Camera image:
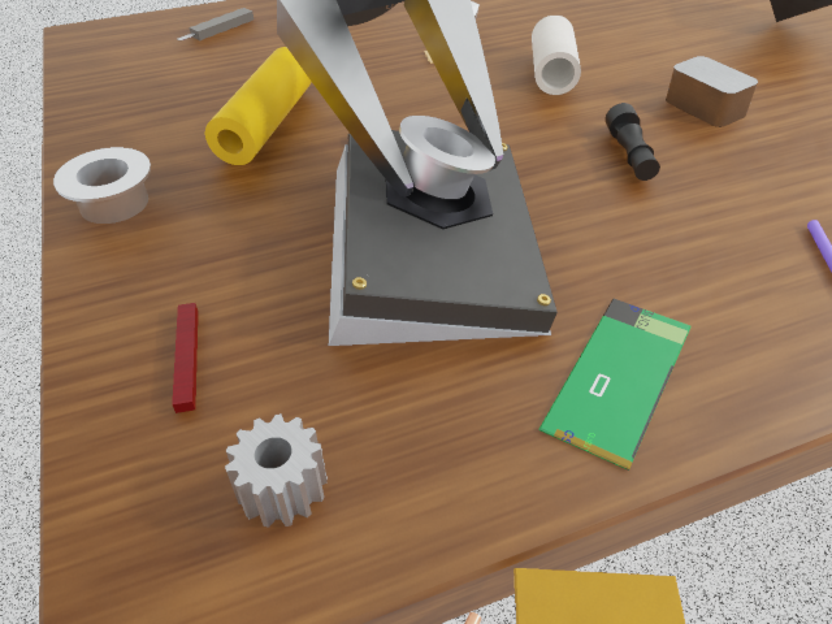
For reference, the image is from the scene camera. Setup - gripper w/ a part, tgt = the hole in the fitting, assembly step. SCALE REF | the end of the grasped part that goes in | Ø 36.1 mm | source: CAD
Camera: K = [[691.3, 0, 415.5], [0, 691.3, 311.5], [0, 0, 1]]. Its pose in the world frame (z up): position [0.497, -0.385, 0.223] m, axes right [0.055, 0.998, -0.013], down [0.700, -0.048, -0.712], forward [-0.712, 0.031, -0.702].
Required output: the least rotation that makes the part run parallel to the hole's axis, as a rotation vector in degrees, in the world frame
[11, 4, -1]

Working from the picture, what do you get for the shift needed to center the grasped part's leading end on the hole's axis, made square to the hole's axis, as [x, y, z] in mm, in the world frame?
[2.6, 3.4, -0.6]

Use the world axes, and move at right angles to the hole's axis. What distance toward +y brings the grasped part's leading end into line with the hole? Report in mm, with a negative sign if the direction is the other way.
3.4

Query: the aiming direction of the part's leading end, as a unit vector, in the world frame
[0.08, -0.36, -0.93]

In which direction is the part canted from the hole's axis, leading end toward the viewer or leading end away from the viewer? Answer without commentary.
Toward

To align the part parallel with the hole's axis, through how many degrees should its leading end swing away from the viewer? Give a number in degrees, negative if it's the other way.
7

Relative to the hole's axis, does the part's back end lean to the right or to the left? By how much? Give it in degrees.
Right, 10 degrees

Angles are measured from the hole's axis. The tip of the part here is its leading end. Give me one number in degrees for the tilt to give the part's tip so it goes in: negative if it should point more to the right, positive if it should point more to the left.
-10°
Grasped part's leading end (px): (433, 178)
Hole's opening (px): (438, 190)
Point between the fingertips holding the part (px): (453, 178)
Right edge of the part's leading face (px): (466, 191)
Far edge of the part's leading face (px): (435, 163)
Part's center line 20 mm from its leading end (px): (448, 142)
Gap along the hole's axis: 5.0 mm
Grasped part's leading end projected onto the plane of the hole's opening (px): (431, 186)
